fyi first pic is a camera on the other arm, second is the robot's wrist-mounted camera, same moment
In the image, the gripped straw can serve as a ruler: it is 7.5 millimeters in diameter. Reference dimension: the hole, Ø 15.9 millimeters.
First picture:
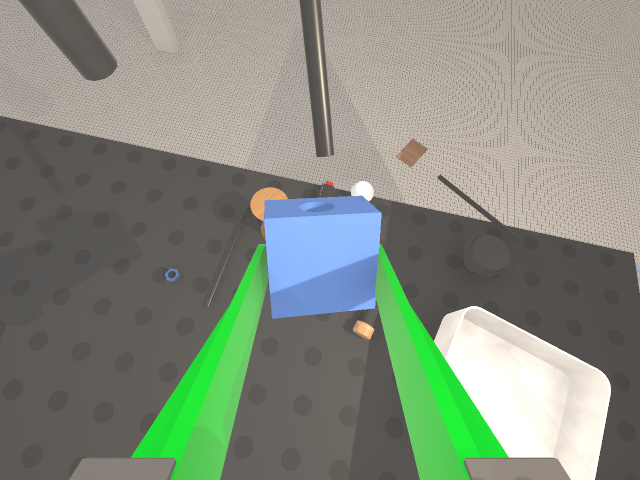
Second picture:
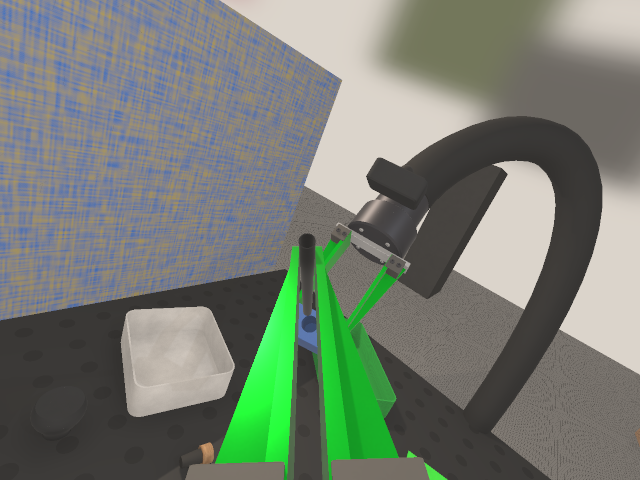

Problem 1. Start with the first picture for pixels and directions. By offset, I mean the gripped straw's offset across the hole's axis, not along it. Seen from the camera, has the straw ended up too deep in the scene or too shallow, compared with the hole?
Too shallow
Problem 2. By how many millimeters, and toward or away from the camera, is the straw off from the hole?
4 mm toward the camera.
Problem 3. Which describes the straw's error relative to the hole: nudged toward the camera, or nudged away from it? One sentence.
It's nudged toward the camera.
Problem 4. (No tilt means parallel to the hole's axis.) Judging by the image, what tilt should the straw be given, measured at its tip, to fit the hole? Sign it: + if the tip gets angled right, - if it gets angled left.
-6°
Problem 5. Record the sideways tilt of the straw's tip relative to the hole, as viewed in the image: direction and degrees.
Right, 6°
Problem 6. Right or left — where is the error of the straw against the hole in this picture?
Right
